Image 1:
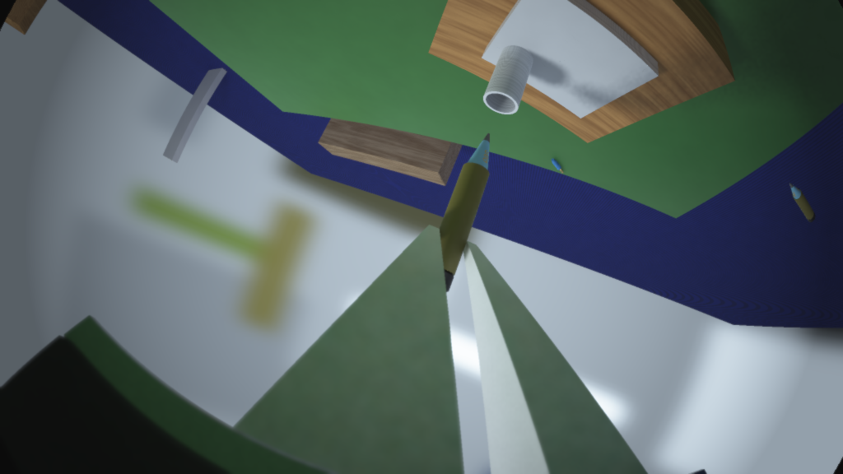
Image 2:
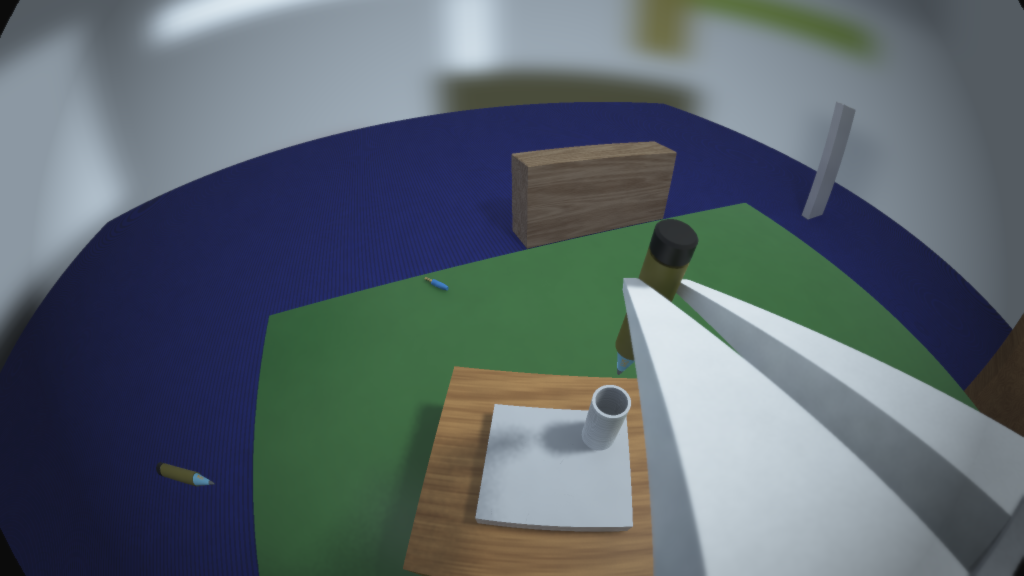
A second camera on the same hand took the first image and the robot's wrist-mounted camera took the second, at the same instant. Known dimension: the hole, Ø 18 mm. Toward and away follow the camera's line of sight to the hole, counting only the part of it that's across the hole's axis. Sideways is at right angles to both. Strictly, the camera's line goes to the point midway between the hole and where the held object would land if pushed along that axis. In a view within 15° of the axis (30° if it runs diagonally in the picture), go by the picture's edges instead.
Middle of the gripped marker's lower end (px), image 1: (488, 133)
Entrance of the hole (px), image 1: (500, 103)
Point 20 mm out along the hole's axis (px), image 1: (490, 130)
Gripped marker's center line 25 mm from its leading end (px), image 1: (476, 169)
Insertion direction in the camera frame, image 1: [0.38, -0.92, 0.11]
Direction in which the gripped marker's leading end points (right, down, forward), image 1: [0.35, -0.90, 0.25]
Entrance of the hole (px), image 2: (611, 401)
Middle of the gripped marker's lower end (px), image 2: (618, 373)
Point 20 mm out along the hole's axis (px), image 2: (619, 379)
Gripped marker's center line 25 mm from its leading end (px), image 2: (631, 346)
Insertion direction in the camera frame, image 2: [0.00, 0.78, 0.63]
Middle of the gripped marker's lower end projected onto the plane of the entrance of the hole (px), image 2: (610, 396)
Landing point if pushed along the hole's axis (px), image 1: (499, 105)
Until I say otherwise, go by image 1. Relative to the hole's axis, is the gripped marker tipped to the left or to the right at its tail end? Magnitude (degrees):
1.4° right
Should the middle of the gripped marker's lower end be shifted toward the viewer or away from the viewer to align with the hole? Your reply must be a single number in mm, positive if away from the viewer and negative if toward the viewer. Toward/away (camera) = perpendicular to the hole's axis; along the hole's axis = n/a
-2.9
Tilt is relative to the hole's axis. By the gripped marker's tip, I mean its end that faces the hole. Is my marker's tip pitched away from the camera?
Yes.
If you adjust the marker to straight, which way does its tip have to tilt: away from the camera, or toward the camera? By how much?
Toward the camera, 8.4 degrees
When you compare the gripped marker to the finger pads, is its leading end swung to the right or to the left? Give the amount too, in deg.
0.0°
